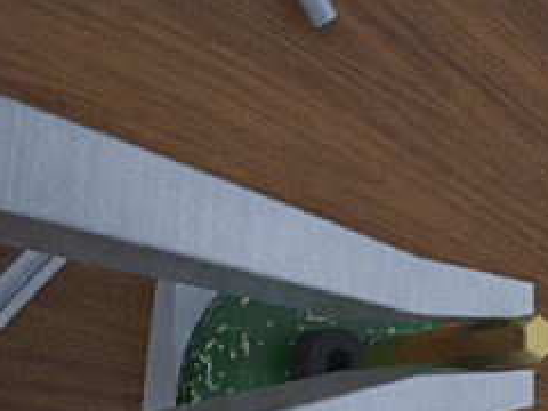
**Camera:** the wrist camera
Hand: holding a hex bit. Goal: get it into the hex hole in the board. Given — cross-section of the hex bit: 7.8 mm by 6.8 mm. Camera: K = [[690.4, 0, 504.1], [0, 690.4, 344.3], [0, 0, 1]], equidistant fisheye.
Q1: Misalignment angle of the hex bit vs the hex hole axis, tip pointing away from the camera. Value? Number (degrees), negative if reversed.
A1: +6
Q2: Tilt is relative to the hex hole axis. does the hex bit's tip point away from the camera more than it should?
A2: yes
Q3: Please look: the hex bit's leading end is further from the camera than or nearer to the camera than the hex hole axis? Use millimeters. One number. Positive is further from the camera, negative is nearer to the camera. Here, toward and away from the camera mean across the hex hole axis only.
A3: -4.4
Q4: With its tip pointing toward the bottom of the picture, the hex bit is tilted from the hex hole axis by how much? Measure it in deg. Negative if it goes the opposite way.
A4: +3
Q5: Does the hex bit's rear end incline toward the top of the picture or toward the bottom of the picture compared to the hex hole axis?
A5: Up
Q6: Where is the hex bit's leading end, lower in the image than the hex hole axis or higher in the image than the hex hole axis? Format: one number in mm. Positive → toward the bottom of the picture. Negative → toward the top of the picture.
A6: -1.2
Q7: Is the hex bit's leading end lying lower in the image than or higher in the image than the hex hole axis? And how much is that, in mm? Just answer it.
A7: Higher, 1.2 mm
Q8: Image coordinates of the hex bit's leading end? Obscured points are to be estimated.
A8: [376, 358]
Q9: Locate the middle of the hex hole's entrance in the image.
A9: [339, 364]
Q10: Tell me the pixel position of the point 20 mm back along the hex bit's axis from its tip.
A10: [431, 351]
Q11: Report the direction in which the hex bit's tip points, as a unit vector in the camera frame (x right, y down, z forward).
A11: [-0.66, 0.09, 0.74]
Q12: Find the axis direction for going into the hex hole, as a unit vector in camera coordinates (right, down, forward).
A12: [-0.74, 0.02, 0.68]
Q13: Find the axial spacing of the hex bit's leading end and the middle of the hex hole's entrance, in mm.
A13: 20.8 mm
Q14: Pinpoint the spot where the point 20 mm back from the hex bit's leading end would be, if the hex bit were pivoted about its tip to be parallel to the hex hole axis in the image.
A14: [439, 357]
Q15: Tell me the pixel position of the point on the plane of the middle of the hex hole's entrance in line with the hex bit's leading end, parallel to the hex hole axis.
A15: [324, 359]
